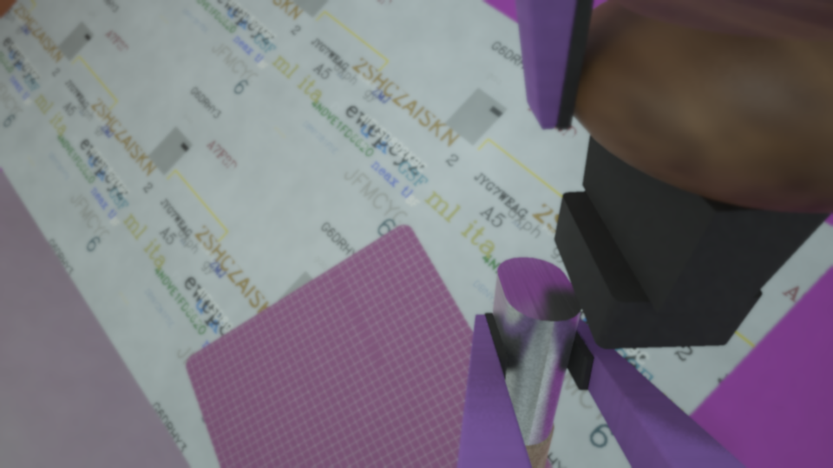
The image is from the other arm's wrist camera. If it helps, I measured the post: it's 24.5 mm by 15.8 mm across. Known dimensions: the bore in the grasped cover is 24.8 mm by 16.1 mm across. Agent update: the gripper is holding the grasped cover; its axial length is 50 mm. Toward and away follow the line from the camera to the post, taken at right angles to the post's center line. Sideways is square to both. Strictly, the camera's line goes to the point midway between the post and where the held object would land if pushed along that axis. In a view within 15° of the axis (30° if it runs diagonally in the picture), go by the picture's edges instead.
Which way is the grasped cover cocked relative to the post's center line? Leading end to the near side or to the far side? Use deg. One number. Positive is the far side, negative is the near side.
12
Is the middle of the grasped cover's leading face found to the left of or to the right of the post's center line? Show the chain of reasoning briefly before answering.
Leading end at (627, 282), post at (536, 285)
Gap along the axis ≈ 4.6 mm
Pushed straight on, it lands at (621, 300)
Its miss has a component of 86.3 px right
Scale that way ≈ 5.07 px/mm
Offset = 86.3 / 5.07 = 17.0 mm
=> Right
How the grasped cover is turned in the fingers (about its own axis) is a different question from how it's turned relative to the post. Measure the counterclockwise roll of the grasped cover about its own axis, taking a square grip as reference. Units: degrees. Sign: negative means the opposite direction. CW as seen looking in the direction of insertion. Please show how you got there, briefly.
Across its leading end, its midline runs from (571, 285) to (684, 280)
Square in the fingers, that would run from (571, 285) to (684, 280)
So it's rolled about 0°
=> 0
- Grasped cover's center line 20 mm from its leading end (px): (658, 202)
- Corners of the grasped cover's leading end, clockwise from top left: (551, 236), (649, 232), (731, 346), (597, 350)
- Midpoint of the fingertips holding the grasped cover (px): (694, 109)
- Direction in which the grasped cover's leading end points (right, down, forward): [0.08, 0.77, 0.63]
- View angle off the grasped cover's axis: 48°
